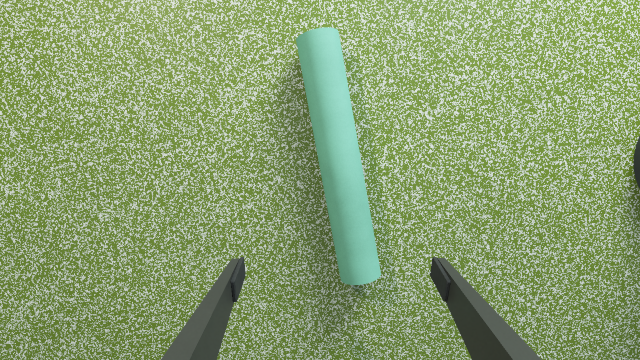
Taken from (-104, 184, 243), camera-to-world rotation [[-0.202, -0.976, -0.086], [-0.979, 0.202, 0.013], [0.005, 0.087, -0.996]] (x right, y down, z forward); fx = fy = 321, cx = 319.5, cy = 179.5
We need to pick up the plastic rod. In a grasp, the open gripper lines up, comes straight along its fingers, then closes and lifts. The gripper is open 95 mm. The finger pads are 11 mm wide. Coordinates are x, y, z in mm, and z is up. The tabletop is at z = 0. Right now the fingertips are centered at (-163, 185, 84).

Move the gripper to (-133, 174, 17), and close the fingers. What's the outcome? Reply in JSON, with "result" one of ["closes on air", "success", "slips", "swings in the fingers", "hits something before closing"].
{"result": "success"}

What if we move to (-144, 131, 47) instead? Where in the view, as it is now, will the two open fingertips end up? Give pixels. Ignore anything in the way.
(338, 197) and (491, 197)

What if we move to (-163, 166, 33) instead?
(291, 233) and (434, 233)

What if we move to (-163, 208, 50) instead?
(221, 254) and (375, 253)

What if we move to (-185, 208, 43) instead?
(232, 283) and (379, 283)

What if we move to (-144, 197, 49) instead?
(232, 220) and (387, 219)

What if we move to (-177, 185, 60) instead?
(259, 274) and (420, 273)

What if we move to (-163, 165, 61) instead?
(287, 245) and (451, 244)

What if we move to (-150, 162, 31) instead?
(293, 213) and (434, 212)
